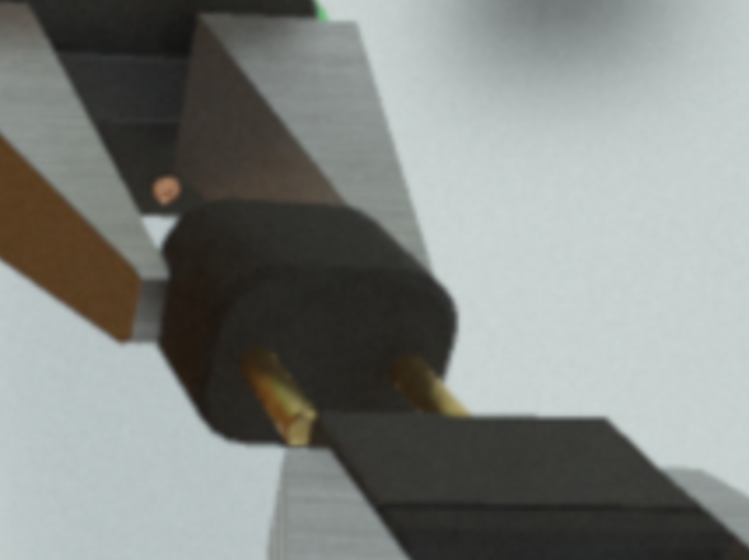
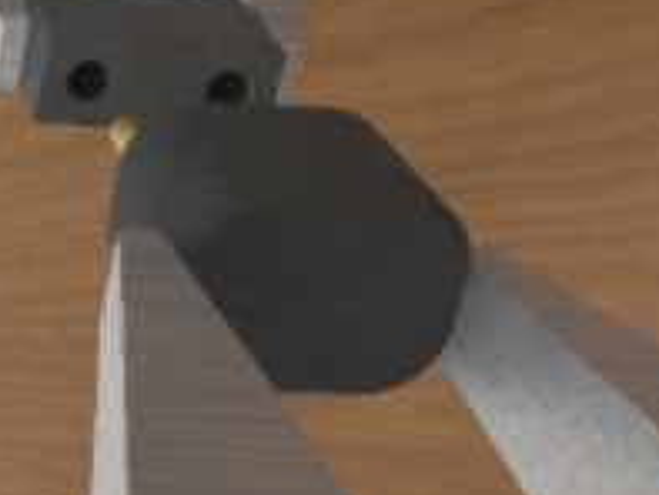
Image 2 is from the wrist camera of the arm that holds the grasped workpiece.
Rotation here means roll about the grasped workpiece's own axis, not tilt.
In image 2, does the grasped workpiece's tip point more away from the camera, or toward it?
away

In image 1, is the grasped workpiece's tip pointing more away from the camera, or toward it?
toward

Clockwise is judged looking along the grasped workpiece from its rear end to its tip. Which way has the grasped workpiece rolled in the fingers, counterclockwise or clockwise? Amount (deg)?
1 degree counterclockwise
